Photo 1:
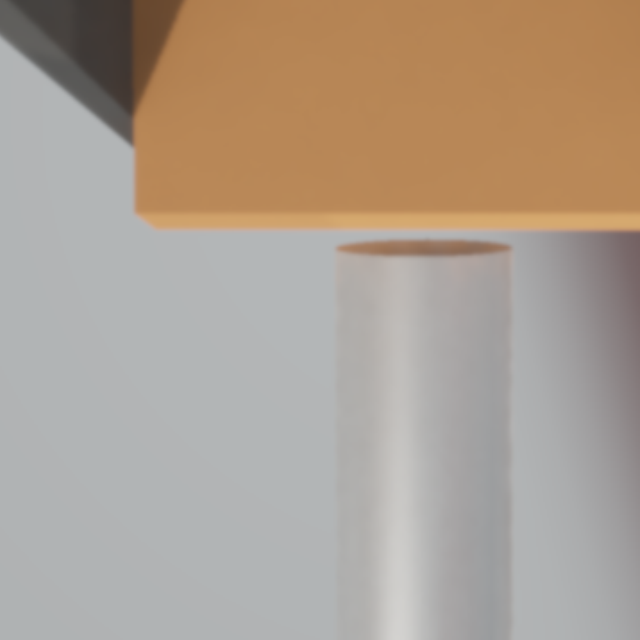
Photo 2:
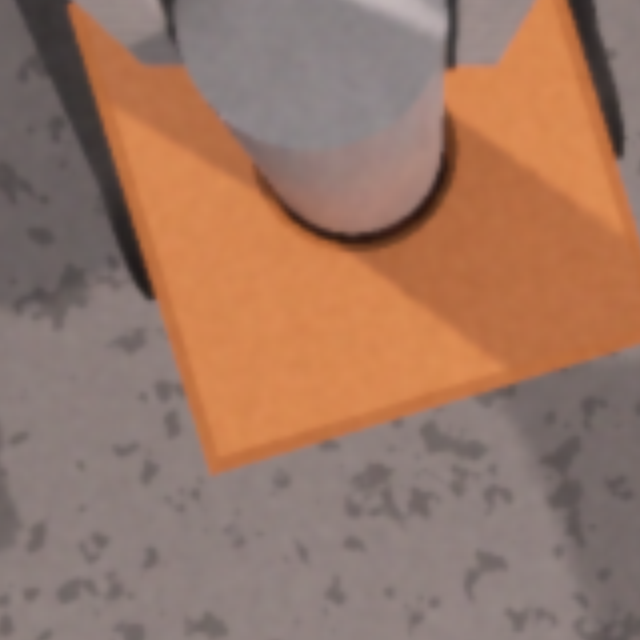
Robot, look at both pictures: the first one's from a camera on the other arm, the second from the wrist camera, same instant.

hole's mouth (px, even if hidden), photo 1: (424, 210)
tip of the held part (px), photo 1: (424, 247)
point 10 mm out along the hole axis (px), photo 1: (424, 303)
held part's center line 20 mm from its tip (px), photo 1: (424, 433)
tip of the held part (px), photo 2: (352, 144)
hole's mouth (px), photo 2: (354, 149)
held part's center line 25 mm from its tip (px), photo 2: (342, 112)
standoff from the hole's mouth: 4 mm
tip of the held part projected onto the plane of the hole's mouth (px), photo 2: (354, 149)
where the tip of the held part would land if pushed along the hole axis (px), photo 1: (424, 210)
